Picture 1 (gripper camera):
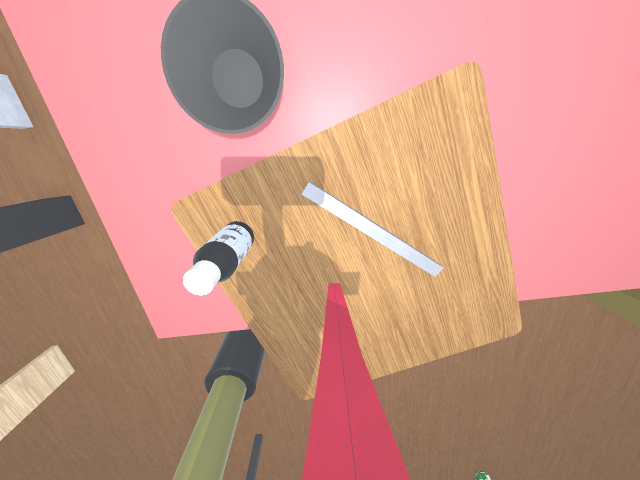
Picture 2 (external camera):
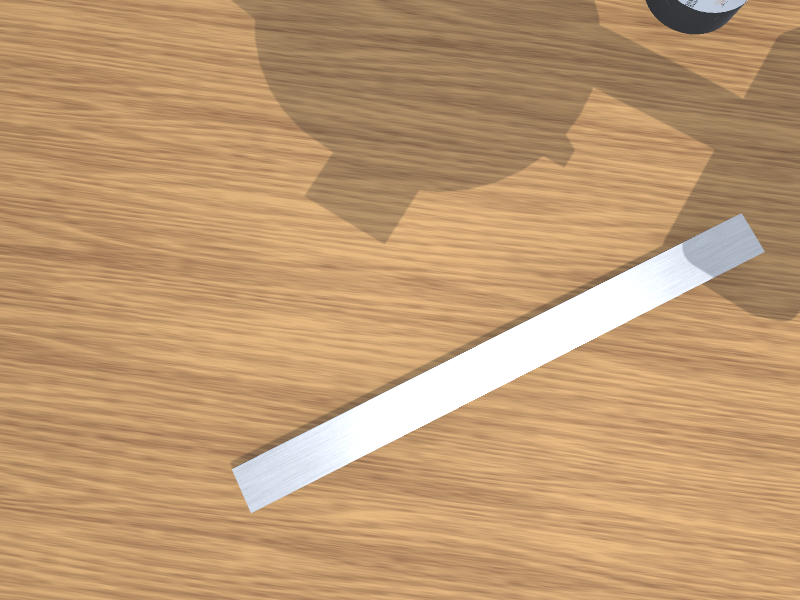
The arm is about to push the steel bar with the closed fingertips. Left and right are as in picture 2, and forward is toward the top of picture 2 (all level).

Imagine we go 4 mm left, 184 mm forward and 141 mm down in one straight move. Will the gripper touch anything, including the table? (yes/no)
no
